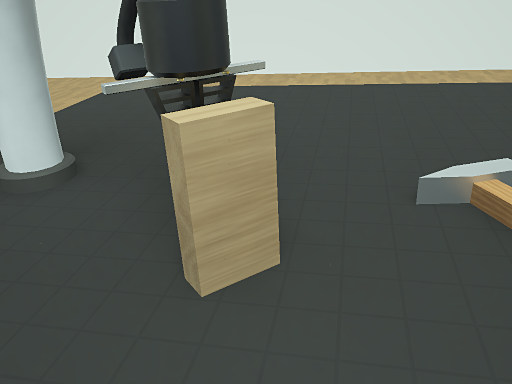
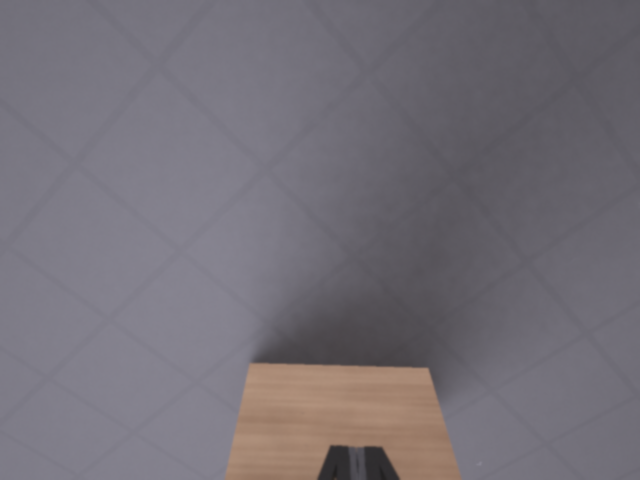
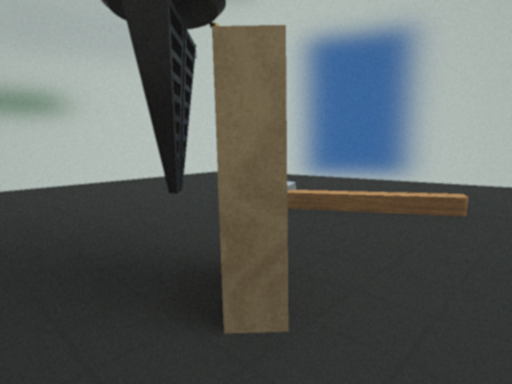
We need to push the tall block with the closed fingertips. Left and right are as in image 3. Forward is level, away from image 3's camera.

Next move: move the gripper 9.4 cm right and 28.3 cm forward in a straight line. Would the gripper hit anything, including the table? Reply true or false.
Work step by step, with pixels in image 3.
Path of the gripper's tip: (176, 191) to (293, 161)
Height above the table: 5.8 cm to 5.8 cm
After 5.5 cm, a finger hits the tall block at (226, 69).
Answer: true
